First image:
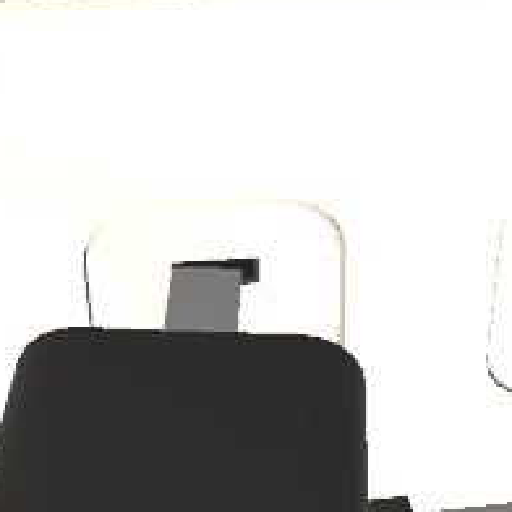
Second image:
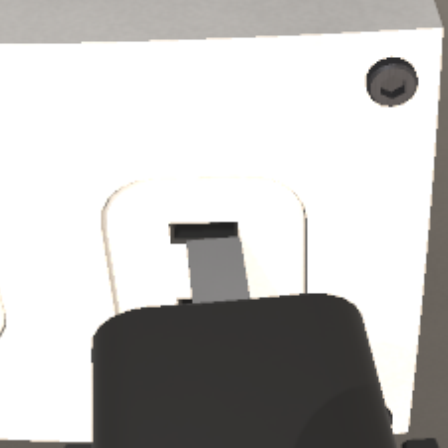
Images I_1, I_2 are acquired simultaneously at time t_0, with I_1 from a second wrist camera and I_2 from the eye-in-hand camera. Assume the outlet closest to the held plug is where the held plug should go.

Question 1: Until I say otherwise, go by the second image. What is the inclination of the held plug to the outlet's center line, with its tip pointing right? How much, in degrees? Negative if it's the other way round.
-6
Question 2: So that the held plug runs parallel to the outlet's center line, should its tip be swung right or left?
right
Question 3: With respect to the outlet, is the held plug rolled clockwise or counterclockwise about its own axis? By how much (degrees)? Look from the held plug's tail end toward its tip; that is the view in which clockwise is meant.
clockwise, 1 degree
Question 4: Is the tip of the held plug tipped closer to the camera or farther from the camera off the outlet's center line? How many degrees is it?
closer, 1 degree
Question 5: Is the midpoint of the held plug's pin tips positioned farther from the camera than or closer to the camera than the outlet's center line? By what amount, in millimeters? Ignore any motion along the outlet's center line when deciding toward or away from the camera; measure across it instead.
farther, 0.6 mm
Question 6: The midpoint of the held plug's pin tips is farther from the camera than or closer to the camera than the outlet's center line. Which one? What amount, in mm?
farther, 0.6 mm
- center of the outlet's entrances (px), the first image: (217, 322)
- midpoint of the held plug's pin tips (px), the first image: (208, 322)
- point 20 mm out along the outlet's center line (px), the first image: (226, 481)
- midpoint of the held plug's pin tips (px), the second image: (214, 278)
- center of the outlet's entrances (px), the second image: (207, 271)
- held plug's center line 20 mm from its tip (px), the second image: (231, 407)
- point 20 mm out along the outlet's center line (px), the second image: (203, 398)
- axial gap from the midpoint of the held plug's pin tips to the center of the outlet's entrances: 0.6 mm
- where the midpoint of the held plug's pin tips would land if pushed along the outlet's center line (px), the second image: (214, 274)
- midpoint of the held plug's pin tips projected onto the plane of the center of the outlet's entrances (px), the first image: (208, 318)
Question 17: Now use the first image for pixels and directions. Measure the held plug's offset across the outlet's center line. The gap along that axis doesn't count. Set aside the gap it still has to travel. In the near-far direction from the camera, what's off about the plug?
It's too near the camera.
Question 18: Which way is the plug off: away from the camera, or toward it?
toward
